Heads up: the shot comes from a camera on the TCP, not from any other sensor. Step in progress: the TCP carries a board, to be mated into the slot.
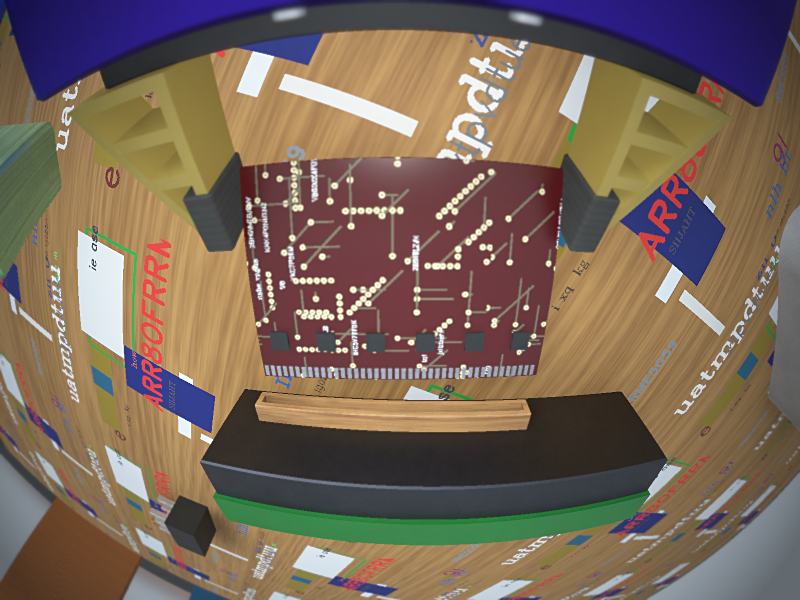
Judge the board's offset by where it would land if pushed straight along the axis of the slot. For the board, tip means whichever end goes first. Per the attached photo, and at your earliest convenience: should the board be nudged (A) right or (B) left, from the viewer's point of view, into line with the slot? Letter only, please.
B

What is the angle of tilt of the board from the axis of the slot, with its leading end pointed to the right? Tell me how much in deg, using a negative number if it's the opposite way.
-0.3

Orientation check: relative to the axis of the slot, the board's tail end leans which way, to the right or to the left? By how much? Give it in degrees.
Right, 0.3°

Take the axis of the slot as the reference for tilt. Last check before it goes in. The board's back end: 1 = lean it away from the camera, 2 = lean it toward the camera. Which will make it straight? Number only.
2

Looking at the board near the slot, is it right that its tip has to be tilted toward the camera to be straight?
No

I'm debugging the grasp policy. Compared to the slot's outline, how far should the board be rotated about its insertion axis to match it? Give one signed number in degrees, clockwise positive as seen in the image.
2.9°

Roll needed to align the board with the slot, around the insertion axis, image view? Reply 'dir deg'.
cw 2.9

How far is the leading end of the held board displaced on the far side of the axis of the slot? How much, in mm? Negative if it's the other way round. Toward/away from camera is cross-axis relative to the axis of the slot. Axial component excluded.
-0.3

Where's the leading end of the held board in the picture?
(401, 378)

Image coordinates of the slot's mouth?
(390, 407)

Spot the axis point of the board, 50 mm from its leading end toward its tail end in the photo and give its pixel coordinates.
(402, 206)

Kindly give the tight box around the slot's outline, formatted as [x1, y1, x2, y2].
[261, 395, 524, 410]

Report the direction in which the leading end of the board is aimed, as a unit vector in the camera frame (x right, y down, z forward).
[0.00, 0.94, 0.35]

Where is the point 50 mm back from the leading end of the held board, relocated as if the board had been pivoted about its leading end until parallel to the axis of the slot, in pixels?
(402, 207)

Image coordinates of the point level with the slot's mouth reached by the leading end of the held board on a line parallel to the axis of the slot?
(401, 407)

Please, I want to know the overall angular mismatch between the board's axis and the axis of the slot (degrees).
3.0°
